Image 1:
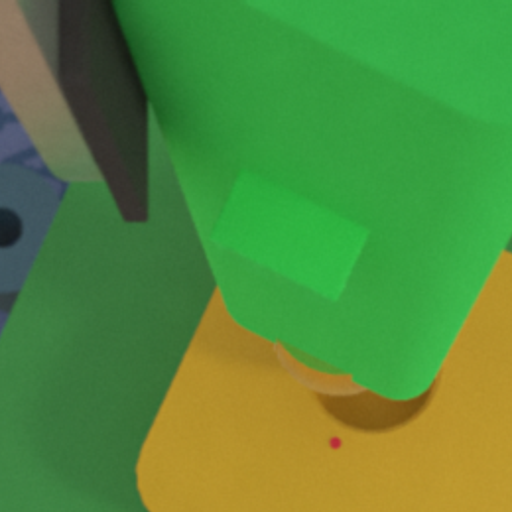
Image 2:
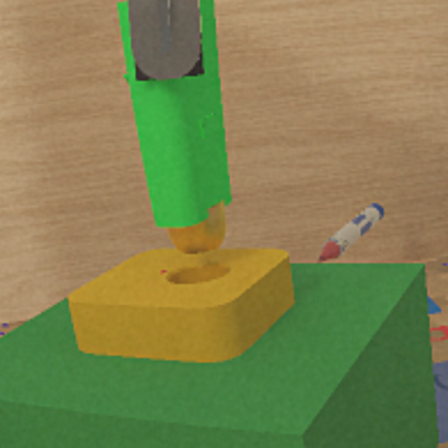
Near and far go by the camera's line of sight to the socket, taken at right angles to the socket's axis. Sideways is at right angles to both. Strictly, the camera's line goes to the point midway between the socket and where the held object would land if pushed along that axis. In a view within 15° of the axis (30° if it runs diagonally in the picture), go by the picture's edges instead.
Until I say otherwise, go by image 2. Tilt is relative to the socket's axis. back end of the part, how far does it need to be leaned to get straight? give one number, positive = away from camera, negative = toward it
+2°

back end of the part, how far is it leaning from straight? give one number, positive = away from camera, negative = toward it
-2°

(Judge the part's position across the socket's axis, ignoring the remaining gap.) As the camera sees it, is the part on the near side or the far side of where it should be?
the far side

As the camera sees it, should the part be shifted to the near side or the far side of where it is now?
the near side

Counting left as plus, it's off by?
-2 mm
